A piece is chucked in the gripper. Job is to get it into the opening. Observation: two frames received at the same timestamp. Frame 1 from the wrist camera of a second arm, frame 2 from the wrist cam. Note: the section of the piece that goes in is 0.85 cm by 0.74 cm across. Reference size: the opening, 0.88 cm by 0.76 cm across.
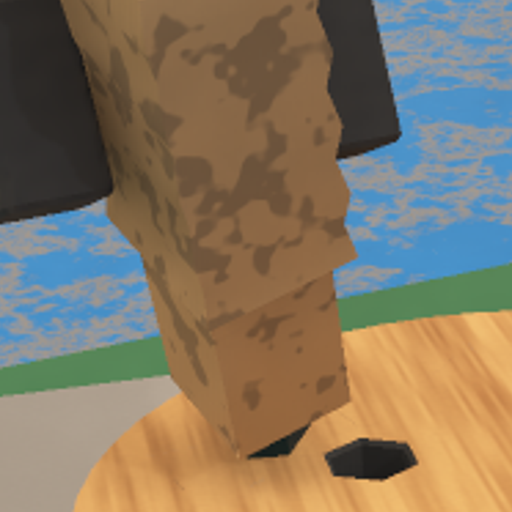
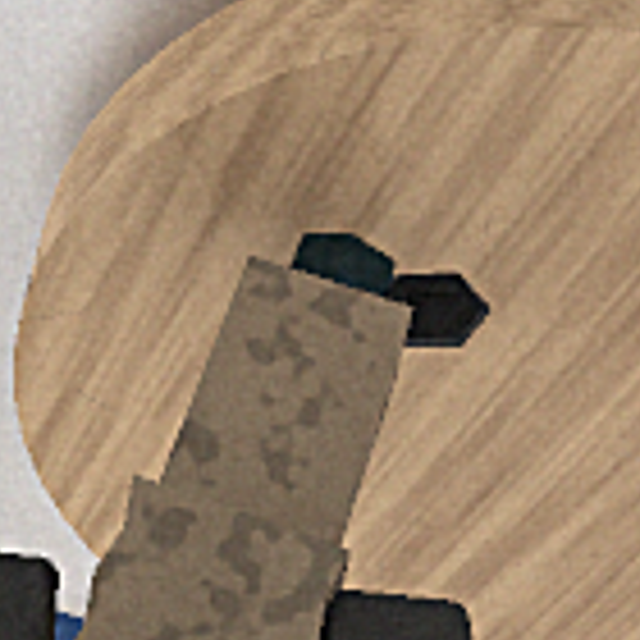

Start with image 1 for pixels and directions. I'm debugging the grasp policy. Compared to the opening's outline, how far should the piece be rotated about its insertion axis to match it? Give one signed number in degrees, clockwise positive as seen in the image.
19°
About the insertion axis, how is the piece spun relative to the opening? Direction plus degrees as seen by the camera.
CCW 19°
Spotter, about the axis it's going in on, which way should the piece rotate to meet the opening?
Clockwise
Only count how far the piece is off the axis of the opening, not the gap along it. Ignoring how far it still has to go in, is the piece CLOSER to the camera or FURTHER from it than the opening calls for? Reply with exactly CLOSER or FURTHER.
FURTHER
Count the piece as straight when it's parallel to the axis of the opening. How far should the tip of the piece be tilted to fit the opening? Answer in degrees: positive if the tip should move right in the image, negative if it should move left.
-4°
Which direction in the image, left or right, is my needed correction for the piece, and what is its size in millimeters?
Right, 9.9 mm
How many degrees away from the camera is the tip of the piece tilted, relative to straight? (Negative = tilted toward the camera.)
21°
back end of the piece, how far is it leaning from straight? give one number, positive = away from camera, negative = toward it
-21°
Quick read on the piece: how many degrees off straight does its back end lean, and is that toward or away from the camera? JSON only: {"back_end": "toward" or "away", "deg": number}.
{"back_end": "toward", "deg": 21}
